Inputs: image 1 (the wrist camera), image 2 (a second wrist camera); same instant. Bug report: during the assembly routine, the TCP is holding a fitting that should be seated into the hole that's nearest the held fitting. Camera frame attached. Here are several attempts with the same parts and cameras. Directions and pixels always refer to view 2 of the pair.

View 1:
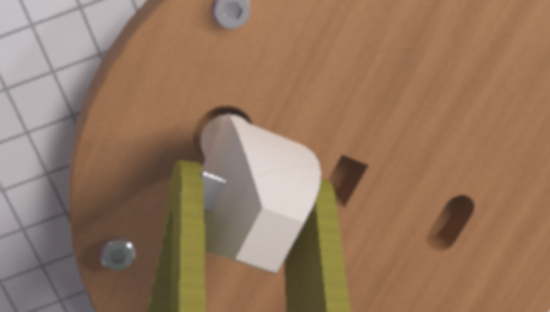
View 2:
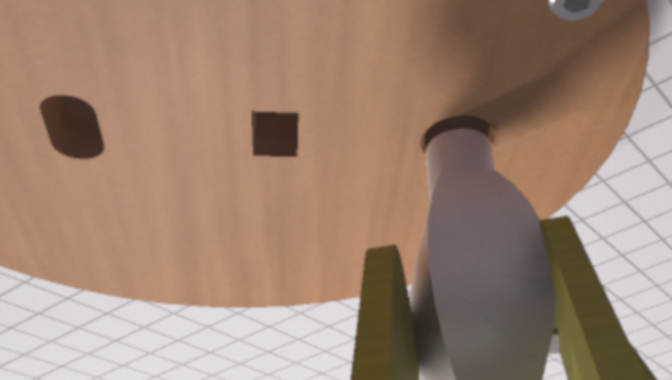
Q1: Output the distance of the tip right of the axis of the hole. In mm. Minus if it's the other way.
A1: -0.2

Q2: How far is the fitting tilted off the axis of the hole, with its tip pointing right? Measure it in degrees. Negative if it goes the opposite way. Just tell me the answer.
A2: 0

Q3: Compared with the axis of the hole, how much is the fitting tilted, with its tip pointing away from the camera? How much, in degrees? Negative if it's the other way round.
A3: 0

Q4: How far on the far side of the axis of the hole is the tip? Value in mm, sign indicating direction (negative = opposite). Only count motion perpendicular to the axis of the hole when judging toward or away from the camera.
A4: -0.1

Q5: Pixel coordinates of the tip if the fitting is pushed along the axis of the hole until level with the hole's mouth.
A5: [458, 140]

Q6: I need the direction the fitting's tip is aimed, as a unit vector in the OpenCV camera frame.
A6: [-0.10, -0.76, 0.64]

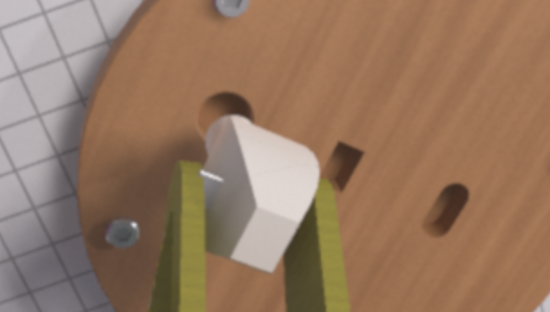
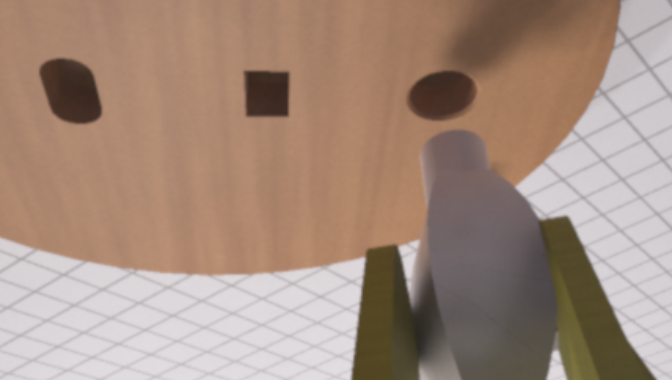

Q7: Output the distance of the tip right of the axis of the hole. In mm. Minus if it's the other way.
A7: +0.1

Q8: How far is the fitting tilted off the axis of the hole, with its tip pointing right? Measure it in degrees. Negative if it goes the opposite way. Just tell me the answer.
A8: 0

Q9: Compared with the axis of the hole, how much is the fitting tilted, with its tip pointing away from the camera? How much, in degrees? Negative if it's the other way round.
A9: 0

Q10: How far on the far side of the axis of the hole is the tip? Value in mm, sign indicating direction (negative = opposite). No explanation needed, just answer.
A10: 0.0

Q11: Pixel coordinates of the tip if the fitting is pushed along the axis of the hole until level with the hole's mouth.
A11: [444, 96]

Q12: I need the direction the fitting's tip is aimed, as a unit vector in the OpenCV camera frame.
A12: [-0.14, -0.75, 0.64]
